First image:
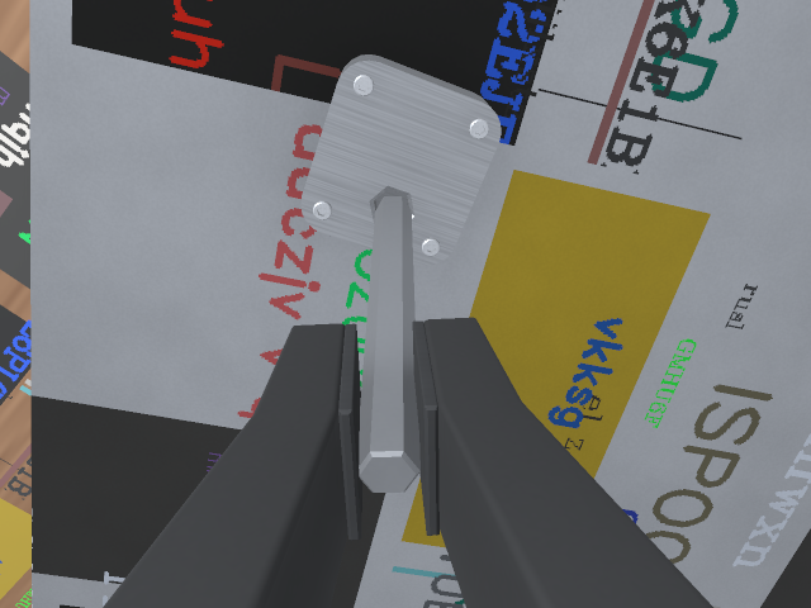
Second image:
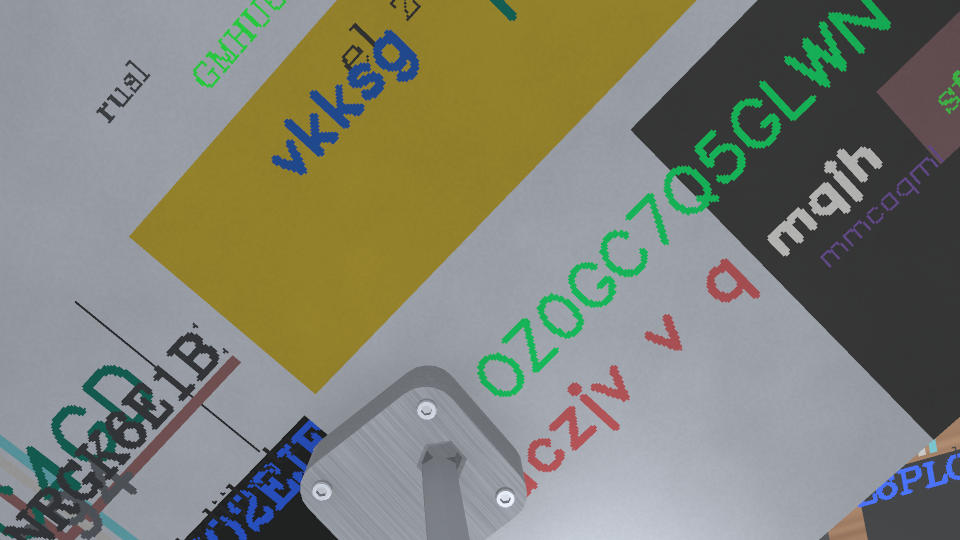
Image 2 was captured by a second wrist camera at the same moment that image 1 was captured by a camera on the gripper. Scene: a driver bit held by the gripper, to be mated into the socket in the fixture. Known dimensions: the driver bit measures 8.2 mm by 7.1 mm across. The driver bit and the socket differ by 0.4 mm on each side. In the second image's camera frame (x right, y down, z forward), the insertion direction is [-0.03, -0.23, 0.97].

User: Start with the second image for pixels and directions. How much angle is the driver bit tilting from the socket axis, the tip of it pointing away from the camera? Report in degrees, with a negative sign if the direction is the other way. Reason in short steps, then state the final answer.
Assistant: Tip at (438, 472)
20 mm back along its center line: (444, 516)
If it were straight, that would be at (436, 523)
The difference has a component of 7.2 px closer to the camera
At about 4.82 px/mm, that's 7.2 / 4.82 = 1.5 mm
Its rear end leans asin(1.5 / 20) = 4° that way, so its tip points farther from the camera
So: 4

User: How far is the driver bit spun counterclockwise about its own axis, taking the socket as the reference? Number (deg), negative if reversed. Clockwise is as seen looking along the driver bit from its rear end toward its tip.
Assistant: 22

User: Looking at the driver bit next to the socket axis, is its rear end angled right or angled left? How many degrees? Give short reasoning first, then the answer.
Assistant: Tip at (438, 472)
20 mm back along its center line: (444, 516)
If it were straight, that would be at (436, 523)
The difference has a component of 7.8 px right
At about 5.35 px/mm, that's 7.8 / 5.35 = 1.5 mm
Its rear end leans asin(1.5 / 20) = 4° that way, so its tip points left
So: Right, 4 degrees
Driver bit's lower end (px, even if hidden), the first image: (393, 210)
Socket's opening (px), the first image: (392, 208)
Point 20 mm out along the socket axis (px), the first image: (393, 238)
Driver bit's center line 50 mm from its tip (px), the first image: (390, 332)
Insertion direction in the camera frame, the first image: [-0.04, -0.43, 0.90]
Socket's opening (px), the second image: (441, 462)
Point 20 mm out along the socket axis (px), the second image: (439, 511)
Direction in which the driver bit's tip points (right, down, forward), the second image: [-0.11, -0.15, 0.98]
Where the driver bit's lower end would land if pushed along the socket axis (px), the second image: (439, 464)
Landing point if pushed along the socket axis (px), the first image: (393, 205)

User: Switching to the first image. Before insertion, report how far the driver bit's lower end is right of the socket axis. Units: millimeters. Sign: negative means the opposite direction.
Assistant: 0.3
